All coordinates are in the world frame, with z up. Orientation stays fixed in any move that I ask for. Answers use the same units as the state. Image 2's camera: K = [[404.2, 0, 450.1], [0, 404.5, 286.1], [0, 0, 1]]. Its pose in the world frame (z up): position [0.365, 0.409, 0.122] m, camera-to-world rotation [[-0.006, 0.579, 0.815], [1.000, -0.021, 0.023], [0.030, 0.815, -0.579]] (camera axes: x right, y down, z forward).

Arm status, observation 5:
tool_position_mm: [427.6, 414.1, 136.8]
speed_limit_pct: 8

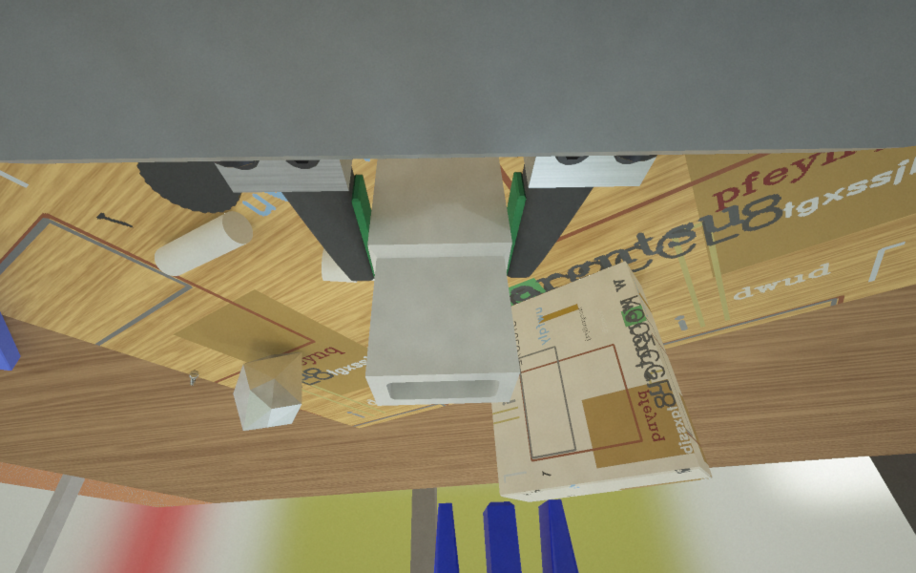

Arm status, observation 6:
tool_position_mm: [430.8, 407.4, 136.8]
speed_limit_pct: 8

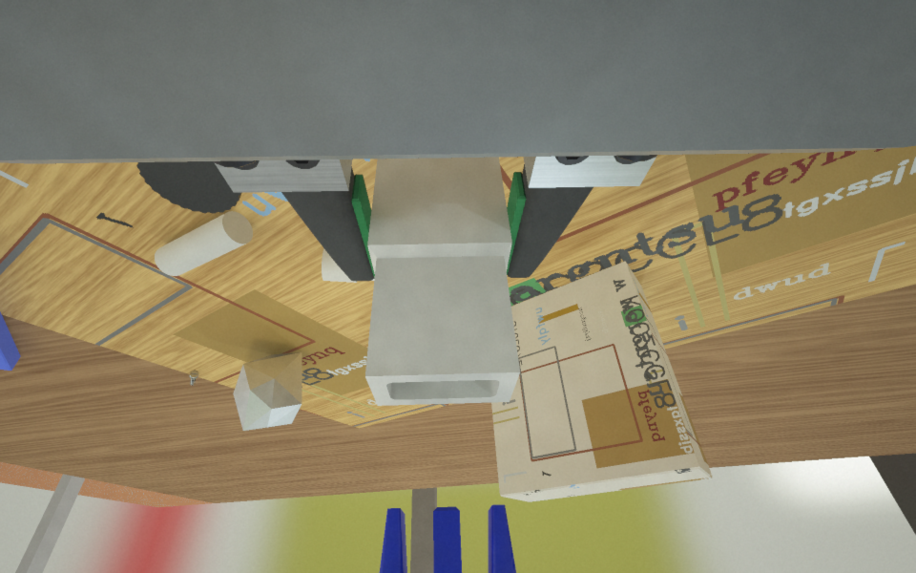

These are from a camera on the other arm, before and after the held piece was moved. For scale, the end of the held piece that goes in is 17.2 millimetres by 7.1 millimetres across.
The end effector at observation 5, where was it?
[427.6, 414.1, 136.8]
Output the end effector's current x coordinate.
430.8
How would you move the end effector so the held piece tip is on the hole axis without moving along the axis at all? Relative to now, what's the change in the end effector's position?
[-0.1, -0.1, 0.0]
